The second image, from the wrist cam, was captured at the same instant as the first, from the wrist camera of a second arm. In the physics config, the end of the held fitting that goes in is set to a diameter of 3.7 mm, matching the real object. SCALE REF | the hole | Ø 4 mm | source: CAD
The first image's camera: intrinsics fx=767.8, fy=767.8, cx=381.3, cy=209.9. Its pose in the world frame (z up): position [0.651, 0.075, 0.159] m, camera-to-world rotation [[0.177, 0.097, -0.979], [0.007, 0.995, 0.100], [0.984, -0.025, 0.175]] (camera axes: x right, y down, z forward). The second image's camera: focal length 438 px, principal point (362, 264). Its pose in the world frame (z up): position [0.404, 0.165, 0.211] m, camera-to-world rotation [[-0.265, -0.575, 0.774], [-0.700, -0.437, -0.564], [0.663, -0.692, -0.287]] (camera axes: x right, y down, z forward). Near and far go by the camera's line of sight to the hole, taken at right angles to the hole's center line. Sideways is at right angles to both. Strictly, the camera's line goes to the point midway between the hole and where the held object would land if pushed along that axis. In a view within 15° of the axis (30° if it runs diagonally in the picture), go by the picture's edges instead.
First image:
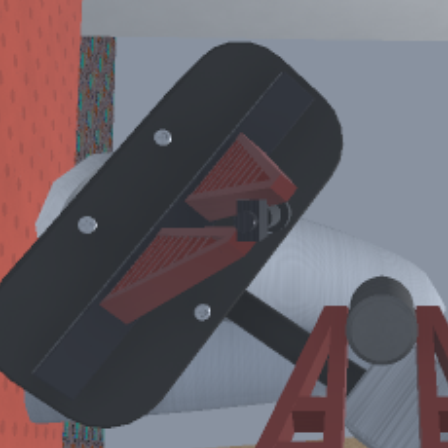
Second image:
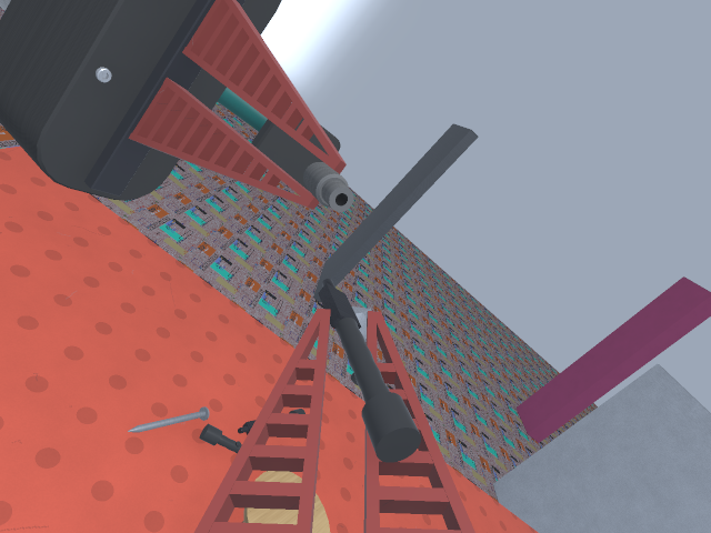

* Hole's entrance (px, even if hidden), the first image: (381, 297)
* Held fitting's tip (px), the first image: (243, 222)
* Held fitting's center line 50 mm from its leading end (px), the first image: (267, 214)
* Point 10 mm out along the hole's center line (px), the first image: (381, 286)
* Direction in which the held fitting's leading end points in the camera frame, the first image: [0.06, 0.02, -1.00]
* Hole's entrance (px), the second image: (341, 199)
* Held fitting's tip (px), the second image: (327, 283)
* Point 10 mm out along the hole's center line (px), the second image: (353, 211)
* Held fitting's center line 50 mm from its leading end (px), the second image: (375, 392)
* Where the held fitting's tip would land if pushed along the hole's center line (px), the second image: (327, 282)
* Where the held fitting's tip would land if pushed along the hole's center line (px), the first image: (243, 222)

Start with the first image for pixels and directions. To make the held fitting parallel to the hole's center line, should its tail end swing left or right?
Right

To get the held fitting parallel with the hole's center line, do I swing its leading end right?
No

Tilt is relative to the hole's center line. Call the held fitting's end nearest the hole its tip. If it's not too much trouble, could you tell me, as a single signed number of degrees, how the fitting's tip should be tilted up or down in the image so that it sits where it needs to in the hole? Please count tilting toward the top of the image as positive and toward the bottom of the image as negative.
-4.5°

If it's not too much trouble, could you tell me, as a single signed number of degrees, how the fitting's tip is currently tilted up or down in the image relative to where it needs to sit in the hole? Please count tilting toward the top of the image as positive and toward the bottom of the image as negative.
+4.5°

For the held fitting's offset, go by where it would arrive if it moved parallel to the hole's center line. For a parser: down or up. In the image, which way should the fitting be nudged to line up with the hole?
down

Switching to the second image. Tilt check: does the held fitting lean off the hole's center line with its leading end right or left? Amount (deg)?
Right, 4.7°
